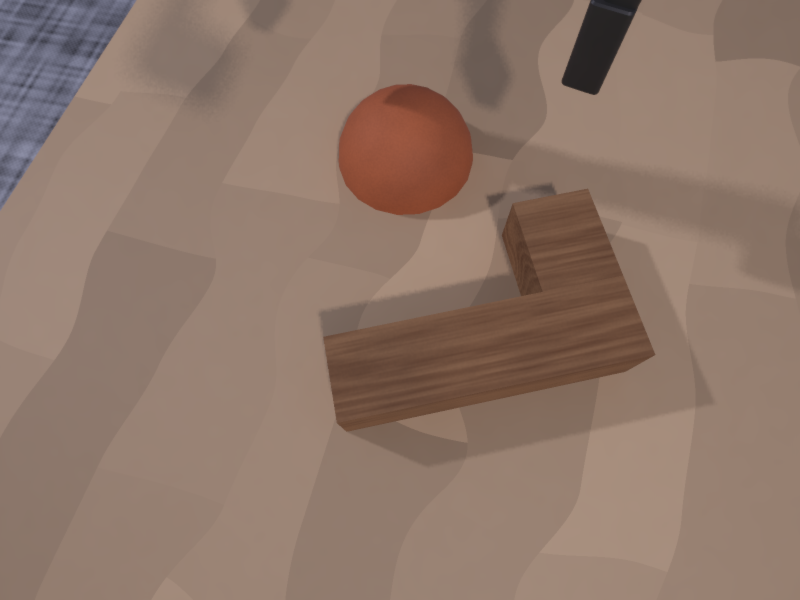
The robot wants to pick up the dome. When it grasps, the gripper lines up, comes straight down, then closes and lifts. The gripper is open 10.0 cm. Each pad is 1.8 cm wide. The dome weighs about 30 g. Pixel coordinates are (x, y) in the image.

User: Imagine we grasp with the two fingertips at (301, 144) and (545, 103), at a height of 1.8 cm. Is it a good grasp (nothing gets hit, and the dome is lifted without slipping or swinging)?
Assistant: No.
